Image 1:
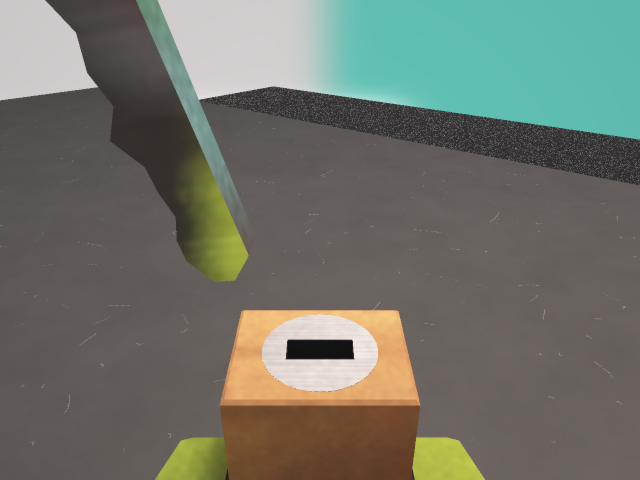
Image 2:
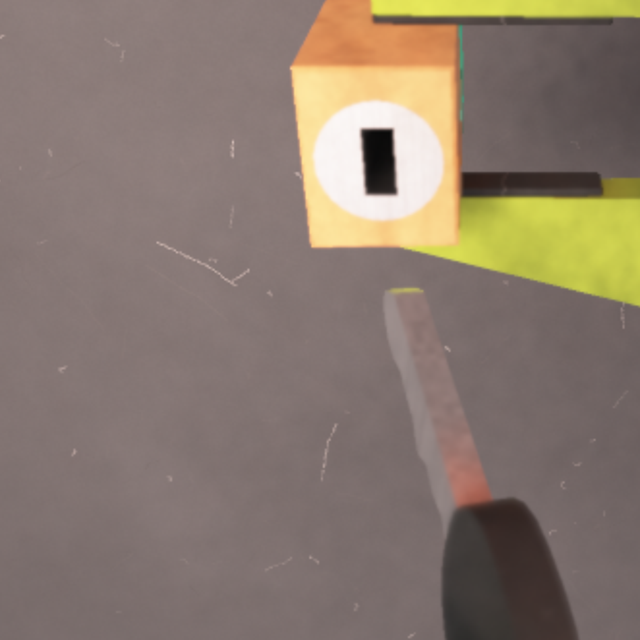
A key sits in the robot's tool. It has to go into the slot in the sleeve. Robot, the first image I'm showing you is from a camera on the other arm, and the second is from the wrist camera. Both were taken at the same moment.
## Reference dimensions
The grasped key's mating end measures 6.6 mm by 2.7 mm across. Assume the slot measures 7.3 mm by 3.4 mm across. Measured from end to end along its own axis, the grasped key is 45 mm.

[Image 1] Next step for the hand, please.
Swing the key's tail end 14° right and 14° farther from the camera, pivoting on its leading end. Roll it 7° counterclockwise, as seen from its tail end. Shift the key 8.9 mm right and 1.3 mm farther from the camera. Then slide it straight in.
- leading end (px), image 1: [228, 270]
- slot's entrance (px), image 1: [319, 349]
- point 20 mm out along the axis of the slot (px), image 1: [319, 176]
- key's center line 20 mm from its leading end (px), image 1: [130, 72]
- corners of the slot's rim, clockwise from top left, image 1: [287, 339], [352, 339], [354, 360], [285, 360]
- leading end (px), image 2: [398, 296]
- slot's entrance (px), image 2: [379, 162]
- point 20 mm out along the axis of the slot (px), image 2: [358, 260]
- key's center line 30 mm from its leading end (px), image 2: [482, 575]
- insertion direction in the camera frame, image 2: [-0.04, -0.50, 0.87]
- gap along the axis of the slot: 11.4 mm
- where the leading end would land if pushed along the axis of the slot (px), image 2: [406, 239]
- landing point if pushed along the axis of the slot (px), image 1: [237, 363]
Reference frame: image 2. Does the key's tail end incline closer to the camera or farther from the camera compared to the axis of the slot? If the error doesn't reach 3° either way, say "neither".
farther
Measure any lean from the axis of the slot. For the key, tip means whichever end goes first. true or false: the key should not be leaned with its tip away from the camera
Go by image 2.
false
